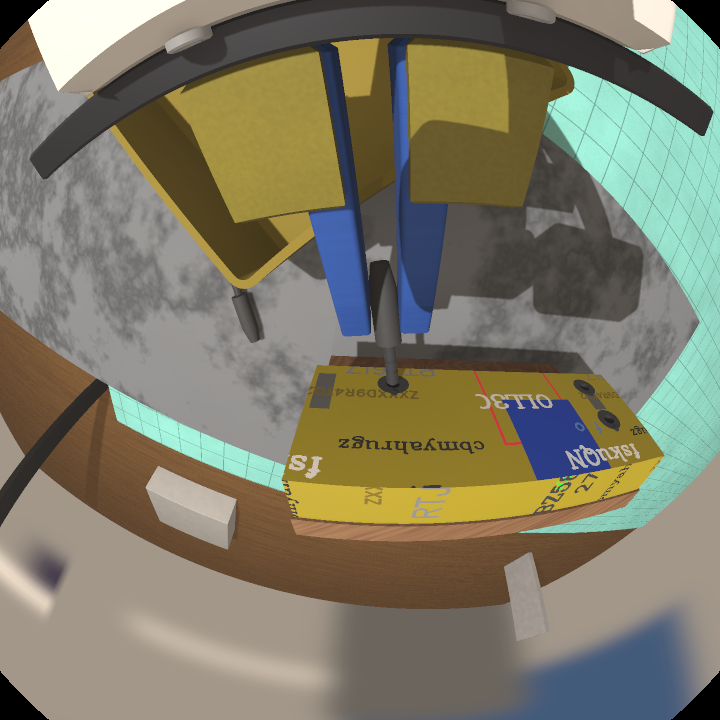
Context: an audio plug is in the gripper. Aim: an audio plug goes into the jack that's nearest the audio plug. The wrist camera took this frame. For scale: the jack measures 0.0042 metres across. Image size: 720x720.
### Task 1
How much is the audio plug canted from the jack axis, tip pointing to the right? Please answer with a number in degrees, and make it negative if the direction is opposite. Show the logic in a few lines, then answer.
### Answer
Tip at [393, 383]
30 mm back along its center line: [382, 285]
If it were straight, that would be at [400, 286]
The difference has a component of 18.2 px to the left
At about 3.93 px/mm, that's 18.2 / 3.93 = 4.6 mm
Its rear end leans asin(4.6 / 30) = 9° that way, so its tip points to the right
Final answer: 9
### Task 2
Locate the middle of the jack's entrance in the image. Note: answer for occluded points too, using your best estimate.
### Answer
[393, 383]
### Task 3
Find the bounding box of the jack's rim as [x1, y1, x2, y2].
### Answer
[386, 379, 400, 387]
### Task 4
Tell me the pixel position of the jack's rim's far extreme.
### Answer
[393, 379]
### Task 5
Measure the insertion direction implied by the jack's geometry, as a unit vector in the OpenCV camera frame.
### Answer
[-0.01, 0.85, 0.52]
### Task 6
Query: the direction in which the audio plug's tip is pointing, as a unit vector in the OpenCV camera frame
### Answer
[0.14, 0.86, 0.49]
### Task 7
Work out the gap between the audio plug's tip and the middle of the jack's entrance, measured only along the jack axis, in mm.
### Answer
0.3
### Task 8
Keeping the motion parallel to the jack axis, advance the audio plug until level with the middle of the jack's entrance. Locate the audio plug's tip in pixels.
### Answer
[392, 383]
